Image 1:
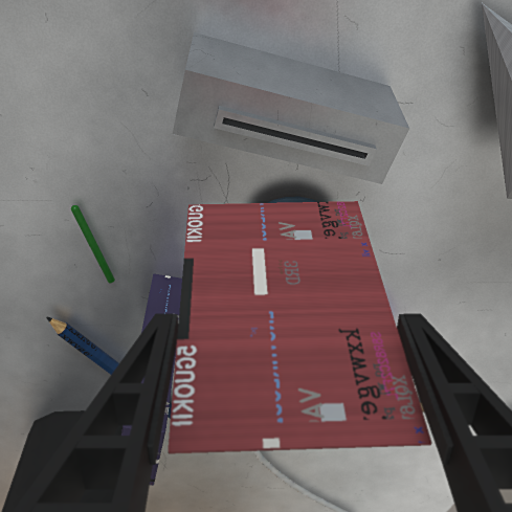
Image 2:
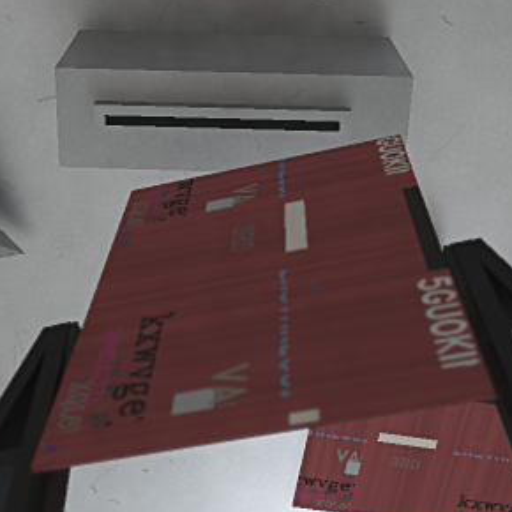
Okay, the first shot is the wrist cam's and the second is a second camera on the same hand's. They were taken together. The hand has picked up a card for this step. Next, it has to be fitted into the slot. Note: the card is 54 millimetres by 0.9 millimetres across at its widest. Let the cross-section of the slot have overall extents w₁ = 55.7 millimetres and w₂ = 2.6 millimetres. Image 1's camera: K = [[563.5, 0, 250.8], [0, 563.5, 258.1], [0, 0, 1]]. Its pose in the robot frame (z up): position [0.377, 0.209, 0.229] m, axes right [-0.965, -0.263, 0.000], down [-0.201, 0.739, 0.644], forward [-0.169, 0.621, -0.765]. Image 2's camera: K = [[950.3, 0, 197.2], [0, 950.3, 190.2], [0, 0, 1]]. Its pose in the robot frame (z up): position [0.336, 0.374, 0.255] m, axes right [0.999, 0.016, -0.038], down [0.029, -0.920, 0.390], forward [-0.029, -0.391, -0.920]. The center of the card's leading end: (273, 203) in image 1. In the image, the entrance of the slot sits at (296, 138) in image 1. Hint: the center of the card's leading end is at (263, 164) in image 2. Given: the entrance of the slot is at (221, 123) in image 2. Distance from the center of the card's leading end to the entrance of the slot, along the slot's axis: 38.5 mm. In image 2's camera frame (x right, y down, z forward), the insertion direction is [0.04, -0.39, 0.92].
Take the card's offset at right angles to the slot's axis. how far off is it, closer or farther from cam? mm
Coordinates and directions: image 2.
closer, 4 mm
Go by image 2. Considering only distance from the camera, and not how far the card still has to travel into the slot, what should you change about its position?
Move it farther from the camera
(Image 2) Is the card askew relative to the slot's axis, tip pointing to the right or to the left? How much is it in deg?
2° right
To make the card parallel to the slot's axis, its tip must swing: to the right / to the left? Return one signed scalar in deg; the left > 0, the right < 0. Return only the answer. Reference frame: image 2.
+2
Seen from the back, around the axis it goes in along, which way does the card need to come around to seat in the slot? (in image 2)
Clockwise
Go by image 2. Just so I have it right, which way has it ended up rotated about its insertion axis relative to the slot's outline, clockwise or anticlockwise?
Anticlockwise
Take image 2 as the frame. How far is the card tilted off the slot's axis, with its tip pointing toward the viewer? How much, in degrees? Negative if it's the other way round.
0
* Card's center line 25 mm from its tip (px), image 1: (279, 254)
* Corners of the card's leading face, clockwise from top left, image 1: (192, 204), (353, 200), (353, 203), (193, 206)
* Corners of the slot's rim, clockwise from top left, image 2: (104, 115), (340, 121), (339, 131), (104, 125)
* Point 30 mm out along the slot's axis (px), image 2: (219, 170)
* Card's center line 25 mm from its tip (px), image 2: (261, 216)
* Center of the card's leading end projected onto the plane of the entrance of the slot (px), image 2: (258, 104)
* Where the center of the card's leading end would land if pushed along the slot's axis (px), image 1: (270, 144)
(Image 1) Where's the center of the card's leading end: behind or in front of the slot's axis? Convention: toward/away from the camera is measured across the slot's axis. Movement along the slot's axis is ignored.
Behind
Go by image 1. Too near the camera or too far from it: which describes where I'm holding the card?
Too far from it.
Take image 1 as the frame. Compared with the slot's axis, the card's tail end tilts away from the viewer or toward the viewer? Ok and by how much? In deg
1° away
